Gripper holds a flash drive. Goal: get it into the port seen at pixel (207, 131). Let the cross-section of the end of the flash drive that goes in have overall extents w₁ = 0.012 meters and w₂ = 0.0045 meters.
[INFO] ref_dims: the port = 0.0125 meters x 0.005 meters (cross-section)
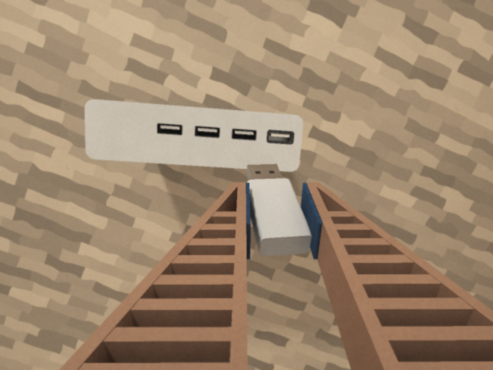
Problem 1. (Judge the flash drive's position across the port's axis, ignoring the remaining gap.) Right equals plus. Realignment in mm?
-23 mm
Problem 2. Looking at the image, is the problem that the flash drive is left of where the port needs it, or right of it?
It's right of it.
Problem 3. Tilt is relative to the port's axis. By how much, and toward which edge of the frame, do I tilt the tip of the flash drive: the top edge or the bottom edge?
26° toward the bottom edge
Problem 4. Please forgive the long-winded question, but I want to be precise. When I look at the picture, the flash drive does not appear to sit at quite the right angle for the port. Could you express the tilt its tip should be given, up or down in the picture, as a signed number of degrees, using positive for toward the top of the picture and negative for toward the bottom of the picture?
-26°
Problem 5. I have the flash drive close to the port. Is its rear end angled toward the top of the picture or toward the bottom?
Bottom
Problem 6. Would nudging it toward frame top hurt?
No
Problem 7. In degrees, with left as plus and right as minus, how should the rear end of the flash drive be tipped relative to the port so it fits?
+5°
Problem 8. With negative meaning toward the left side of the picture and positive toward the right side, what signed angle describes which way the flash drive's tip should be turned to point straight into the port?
+5°
